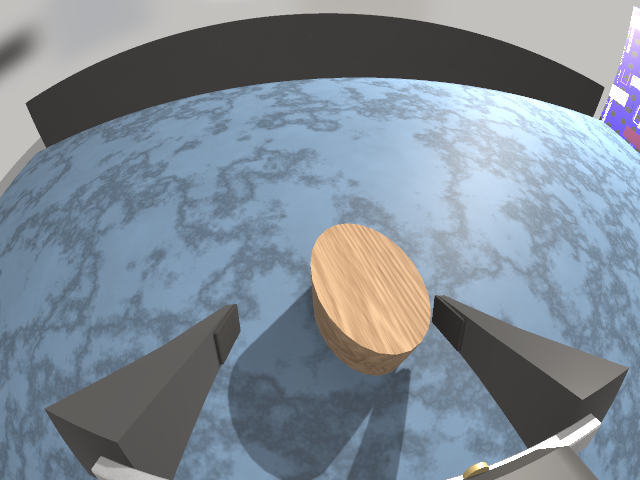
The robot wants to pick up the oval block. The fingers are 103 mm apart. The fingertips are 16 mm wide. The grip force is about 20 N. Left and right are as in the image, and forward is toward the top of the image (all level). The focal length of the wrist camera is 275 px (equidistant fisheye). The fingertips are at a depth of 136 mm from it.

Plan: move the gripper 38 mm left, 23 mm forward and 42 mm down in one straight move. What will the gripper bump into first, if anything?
The oval block

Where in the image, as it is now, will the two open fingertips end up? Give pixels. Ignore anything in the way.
(209, 309) and (354, 308)
